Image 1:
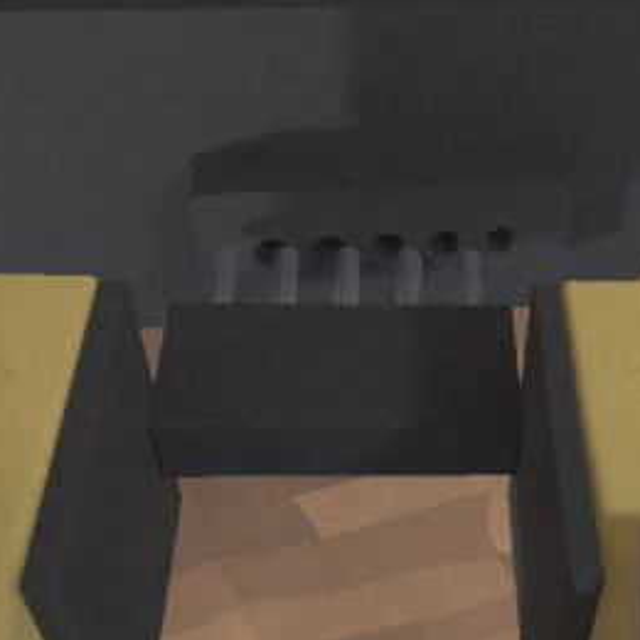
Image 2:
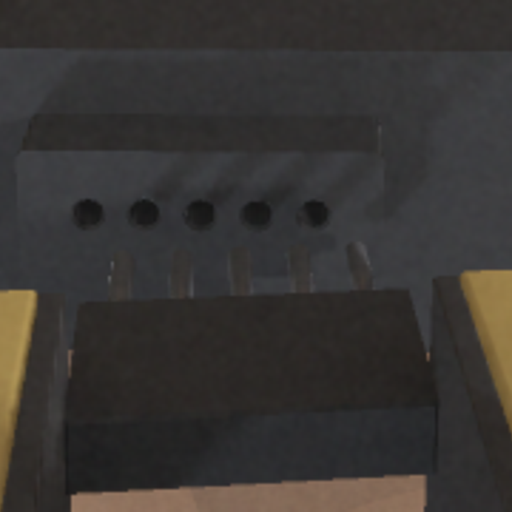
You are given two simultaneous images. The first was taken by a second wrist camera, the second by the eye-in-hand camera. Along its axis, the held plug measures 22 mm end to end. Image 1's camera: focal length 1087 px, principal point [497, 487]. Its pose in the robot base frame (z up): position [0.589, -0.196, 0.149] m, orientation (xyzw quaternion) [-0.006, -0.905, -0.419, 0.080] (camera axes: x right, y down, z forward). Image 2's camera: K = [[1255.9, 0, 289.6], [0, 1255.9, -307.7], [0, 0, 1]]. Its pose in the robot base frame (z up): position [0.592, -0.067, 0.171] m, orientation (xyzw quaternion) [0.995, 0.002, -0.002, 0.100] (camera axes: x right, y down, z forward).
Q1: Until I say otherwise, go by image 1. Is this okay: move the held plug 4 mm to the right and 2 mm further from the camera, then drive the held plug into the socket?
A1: No. Swing the held plug's back end 5° to the right, pivoting on its leading end. Then make that move, and slide it straight in.
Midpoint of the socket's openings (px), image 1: [387, 248]
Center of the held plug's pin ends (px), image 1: [347, 256]
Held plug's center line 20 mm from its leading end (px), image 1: [341, 430]
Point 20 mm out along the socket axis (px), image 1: [409, 407]
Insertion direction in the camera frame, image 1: [-0.15, -0.76, 0.64]
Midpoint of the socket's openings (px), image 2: [200, 215]
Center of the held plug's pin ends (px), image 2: [240, 256]
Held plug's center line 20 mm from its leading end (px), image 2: [252, 427]
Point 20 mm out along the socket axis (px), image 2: [180, 378]
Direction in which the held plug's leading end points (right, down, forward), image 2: [-0.08, -0.18, 0.98]
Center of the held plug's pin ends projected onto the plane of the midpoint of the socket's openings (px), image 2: [241, 233]
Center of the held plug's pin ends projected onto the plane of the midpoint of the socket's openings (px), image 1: [345, 233]
